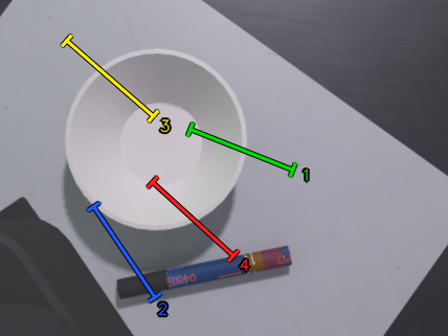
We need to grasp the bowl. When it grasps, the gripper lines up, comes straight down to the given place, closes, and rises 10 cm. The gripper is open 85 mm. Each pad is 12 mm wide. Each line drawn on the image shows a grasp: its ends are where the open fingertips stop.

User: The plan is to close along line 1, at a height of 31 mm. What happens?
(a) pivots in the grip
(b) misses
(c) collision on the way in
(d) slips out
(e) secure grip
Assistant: a
